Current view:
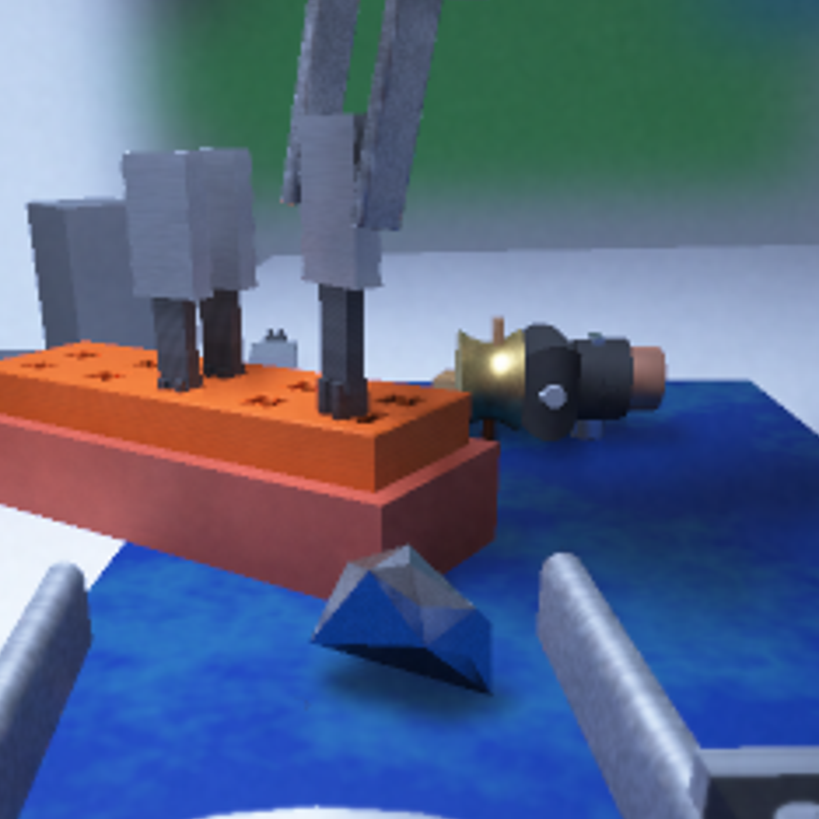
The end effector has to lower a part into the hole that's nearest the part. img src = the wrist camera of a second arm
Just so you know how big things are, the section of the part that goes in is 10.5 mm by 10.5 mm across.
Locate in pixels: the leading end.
(342, 414)
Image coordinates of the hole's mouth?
(361, 415)
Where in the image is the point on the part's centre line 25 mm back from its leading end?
(341, 326)
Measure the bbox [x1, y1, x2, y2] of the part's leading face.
[318, 408, 367, 420]
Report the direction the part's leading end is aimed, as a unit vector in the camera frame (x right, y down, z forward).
[0.04, 0.92, 0.40]
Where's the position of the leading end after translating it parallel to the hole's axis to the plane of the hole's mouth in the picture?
(342, 415)
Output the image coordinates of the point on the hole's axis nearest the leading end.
(361, 415)
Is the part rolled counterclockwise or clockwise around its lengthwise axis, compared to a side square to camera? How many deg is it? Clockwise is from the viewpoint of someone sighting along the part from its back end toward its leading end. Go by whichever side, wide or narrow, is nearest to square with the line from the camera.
Hard to tell from this view: probably between 11° counterclockwise and 55° counterclockwise. I'd look again from closer, or from another side.
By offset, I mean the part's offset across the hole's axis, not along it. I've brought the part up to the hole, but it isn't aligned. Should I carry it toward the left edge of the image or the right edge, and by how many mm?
The right edge, 5 mm
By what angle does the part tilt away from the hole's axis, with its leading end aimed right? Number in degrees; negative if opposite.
0
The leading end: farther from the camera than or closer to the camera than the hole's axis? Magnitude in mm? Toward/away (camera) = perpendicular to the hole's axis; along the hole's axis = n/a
Can't tell exactly from this view: somewhere between 2 mm closer and 14 mm farther. A closer look or another angle would help.
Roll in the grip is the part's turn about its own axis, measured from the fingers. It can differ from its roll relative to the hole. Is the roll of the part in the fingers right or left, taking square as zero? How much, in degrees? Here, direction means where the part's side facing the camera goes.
Hard to tell from this view: probably between 20° left and 25° right. I'd look again from closer, or from another side.
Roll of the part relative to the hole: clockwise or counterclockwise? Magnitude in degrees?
Unclear from this view: probably between 37° clockwise and 8° counterclockwise. A closer look or another angle would help.
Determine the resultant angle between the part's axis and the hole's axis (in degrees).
0
